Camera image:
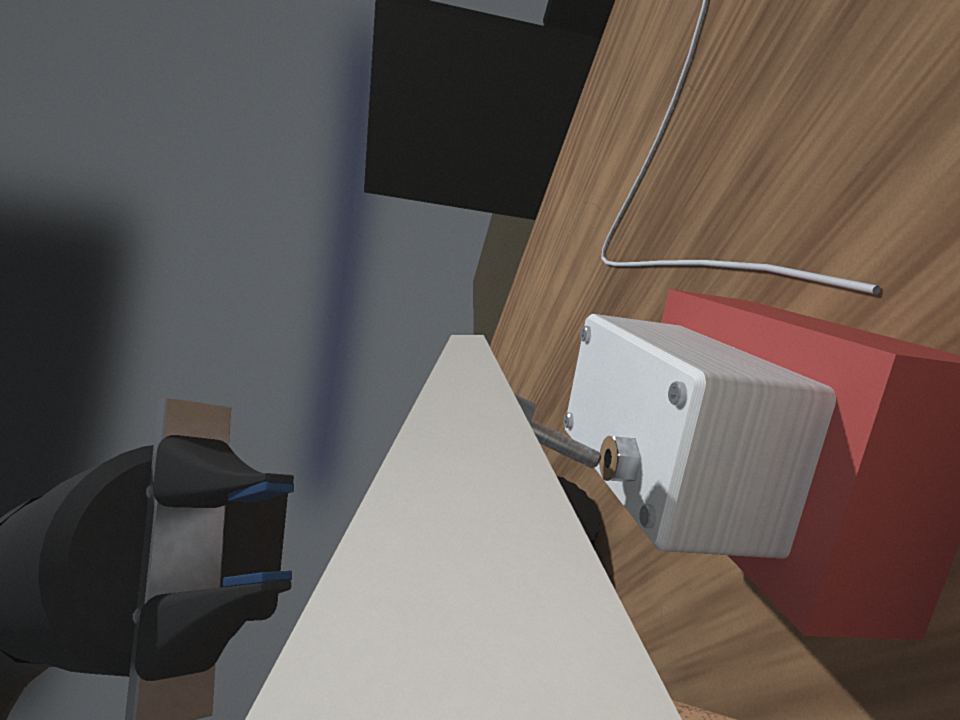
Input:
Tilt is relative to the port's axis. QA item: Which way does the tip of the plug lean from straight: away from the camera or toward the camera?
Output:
The tip leans 4° toward the camera.
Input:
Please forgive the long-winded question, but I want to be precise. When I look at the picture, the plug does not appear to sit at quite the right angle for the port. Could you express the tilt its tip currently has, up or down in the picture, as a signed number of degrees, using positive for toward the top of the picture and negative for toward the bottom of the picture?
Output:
-20°
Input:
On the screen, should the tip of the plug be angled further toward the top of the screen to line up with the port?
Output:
Yes
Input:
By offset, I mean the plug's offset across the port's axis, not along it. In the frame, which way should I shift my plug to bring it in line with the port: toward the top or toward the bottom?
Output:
top
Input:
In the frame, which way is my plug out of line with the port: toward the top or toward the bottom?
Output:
bottom
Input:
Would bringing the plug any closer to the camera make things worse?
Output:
No
